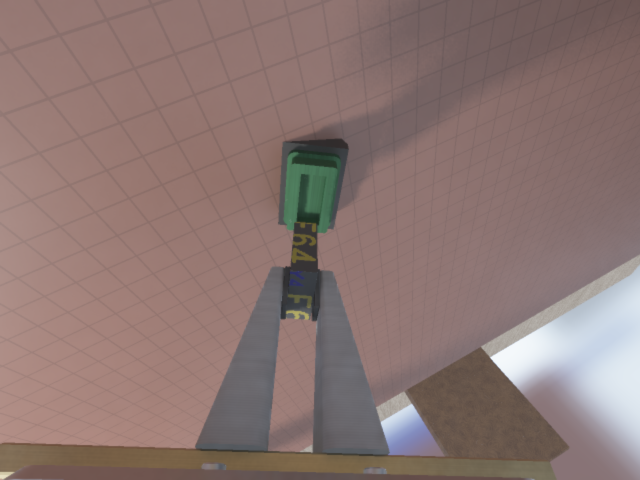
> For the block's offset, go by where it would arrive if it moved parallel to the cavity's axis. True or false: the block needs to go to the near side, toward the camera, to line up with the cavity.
True
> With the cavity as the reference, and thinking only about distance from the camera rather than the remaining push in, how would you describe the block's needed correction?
Closer to the camera
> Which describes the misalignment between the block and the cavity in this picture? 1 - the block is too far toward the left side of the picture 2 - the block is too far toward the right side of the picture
1
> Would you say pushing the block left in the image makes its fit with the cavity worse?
Yes
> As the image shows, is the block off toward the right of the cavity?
No
